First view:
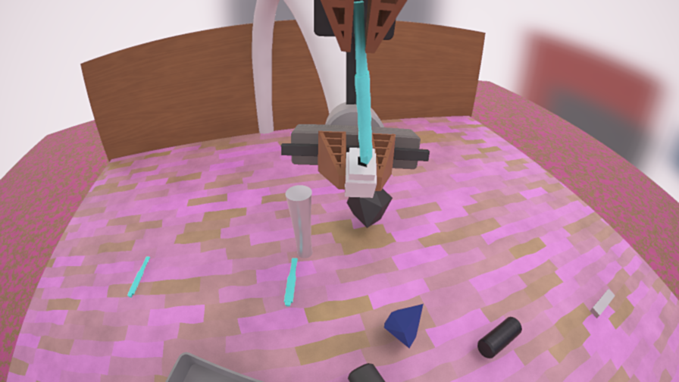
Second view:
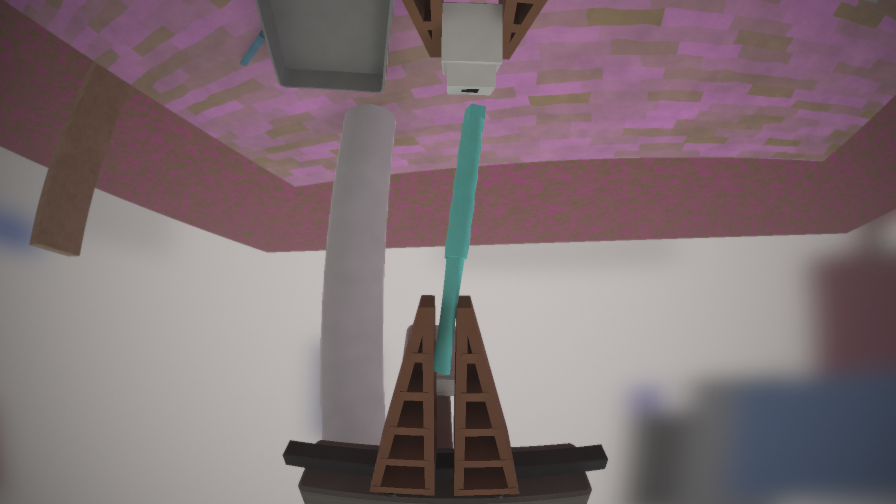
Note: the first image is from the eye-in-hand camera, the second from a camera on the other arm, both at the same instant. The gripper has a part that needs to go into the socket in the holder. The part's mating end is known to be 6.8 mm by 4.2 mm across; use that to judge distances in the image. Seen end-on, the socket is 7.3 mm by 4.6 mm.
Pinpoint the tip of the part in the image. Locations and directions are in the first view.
(366, 160)
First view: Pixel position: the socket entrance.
(362, 160)
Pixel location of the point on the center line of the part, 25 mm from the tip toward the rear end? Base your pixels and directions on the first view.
(364, 114)
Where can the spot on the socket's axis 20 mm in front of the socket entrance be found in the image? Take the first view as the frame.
(366, 137)
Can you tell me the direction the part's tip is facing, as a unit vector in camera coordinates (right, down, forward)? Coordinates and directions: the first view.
[0.08, 0.75, 0.65]
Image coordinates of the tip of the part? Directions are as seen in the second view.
(474, 108)
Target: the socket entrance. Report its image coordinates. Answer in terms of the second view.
(469, 90)
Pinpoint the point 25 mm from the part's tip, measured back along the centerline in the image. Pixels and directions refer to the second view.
(464, 188)
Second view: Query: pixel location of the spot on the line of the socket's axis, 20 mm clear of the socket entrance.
(468, 159)
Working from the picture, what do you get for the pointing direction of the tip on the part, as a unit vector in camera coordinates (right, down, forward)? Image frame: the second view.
[0.13, -0.98, 0.13]
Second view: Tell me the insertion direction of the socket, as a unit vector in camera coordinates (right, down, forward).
[0.01, -0.97, -0.25]
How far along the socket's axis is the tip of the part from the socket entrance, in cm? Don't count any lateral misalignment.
0.48 cm
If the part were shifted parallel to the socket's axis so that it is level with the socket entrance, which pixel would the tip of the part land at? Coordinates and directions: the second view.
(474, 92)
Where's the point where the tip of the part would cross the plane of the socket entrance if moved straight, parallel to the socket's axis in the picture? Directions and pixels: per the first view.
(365, 165)
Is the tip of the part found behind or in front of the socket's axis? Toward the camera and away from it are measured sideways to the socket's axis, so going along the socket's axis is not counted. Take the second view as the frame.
Behind
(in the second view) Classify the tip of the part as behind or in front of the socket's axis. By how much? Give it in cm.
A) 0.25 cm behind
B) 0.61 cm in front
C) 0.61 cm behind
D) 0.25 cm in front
A
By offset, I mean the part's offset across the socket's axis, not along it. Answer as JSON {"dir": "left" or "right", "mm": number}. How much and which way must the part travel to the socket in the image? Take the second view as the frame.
{"dir": "left", "mm": 1.4}
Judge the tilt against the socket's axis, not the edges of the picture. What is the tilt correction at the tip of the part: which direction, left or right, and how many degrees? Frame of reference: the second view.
Left, 6°
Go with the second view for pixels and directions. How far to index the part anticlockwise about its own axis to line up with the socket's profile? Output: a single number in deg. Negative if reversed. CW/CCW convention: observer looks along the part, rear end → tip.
+21
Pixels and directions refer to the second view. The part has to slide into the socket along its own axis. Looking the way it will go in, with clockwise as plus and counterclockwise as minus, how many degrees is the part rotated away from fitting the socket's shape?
+21°
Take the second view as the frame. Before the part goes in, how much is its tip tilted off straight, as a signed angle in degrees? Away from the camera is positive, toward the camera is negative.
+23°
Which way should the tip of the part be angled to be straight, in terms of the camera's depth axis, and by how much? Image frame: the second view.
Toward the camera, 23°
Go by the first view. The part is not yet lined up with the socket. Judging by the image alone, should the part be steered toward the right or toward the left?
Toward the left
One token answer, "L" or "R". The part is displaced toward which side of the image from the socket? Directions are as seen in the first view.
R
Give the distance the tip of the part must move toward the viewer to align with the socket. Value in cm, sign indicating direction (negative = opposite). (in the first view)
-0.22
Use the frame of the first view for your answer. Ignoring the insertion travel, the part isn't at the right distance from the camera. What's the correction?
Move it farther from the camera.
